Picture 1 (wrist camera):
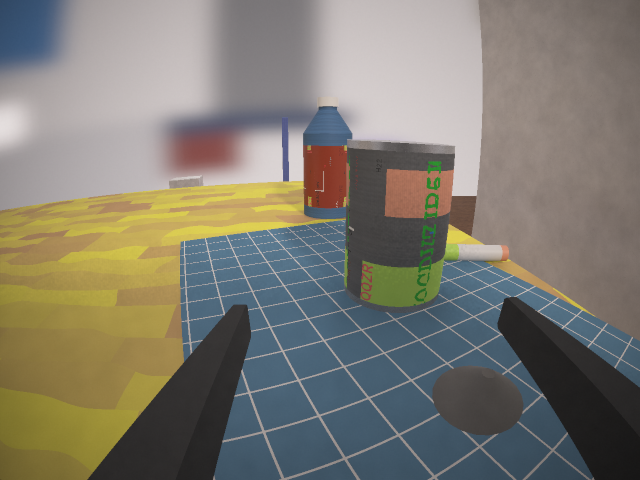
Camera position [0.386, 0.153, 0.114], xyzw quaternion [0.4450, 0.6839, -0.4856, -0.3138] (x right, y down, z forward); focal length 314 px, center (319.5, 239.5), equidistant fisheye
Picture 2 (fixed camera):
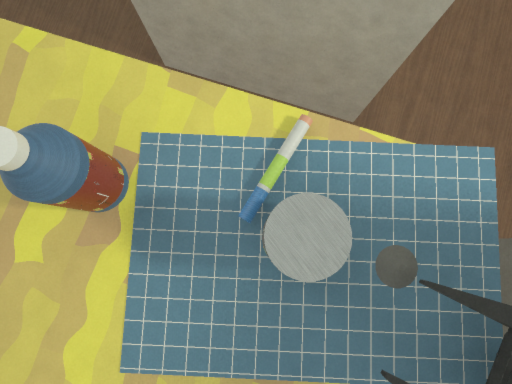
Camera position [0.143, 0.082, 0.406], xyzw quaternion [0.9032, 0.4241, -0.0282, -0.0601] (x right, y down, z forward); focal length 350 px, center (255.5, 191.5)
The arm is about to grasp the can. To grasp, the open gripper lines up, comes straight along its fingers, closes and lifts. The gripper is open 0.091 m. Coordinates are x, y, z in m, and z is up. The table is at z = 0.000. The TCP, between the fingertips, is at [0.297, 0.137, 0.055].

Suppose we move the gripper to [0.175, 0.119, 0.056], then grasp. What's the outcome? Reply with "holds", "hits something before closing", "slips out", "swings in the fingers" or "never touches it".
holds
